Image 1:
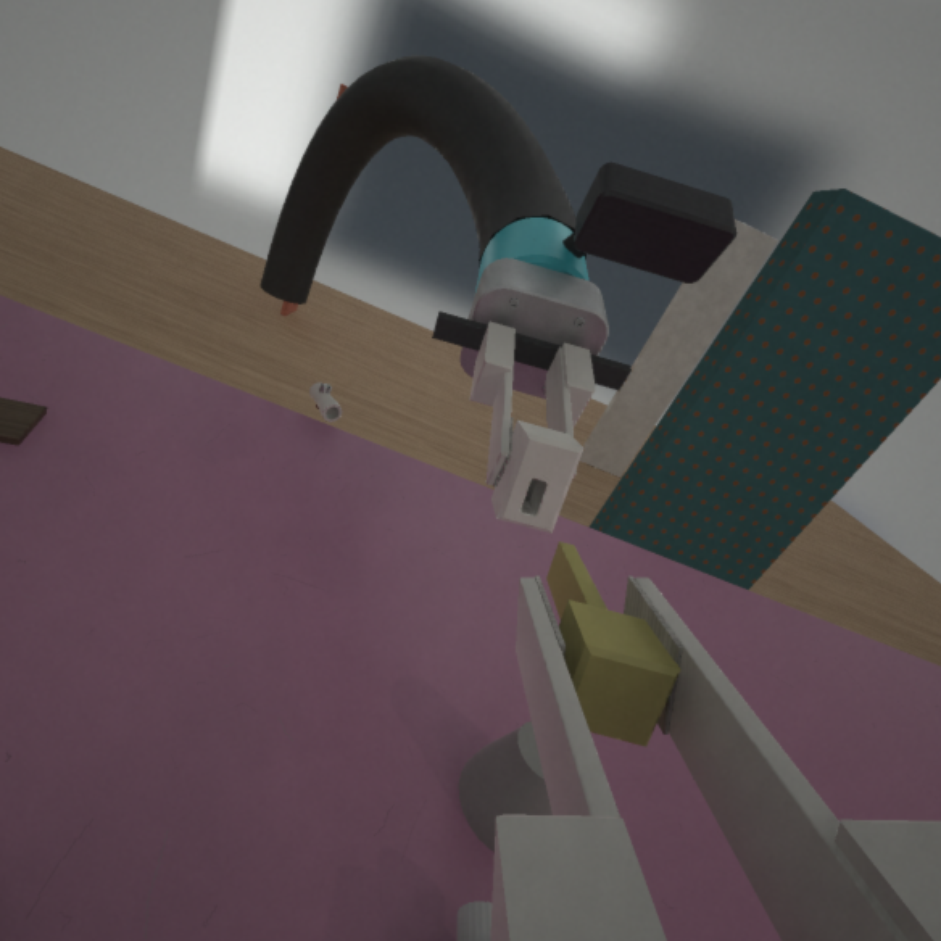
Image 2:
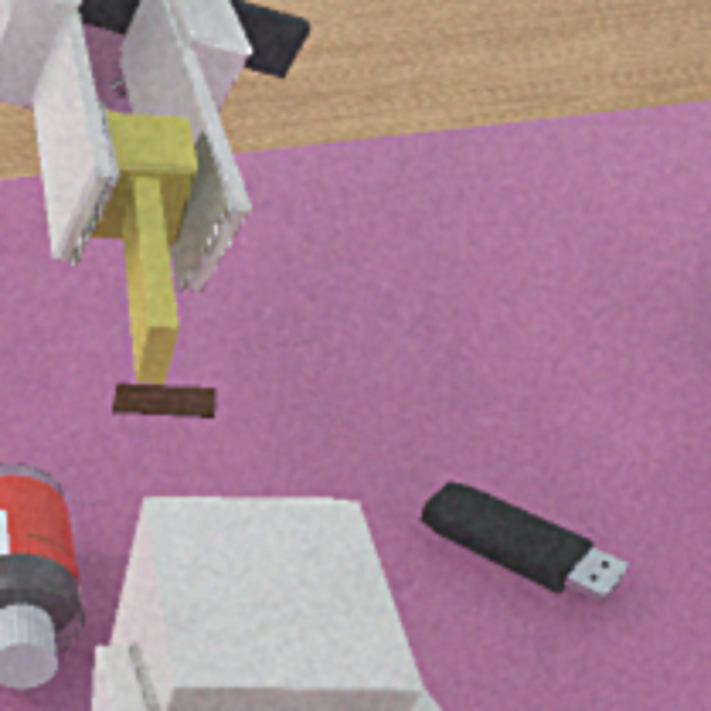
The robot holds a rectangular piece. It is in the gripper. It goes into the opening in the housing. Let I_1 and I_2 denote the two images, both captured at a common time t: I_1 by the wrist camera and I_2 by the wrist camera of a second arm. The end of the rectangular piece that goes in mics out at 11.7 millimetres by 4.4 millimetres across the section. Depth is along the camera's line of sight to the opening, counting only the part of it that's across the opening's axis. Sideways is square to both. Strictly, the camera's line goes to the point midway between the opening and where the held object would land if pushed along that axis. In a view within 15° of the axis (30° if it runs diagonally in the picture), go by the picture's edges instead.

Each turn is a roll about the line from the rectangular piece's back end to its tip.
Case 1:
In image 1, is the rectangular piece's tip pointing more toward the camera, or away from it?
Away
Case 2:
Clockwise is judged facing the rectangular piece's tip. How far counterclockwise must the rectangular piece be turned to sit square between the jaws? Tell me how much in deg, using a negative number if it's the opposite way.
-14.4
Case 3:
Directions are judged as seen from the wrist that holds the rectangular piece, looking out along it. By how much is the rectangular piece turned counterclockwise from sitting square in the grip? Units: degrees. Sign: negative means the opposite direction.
-14.4
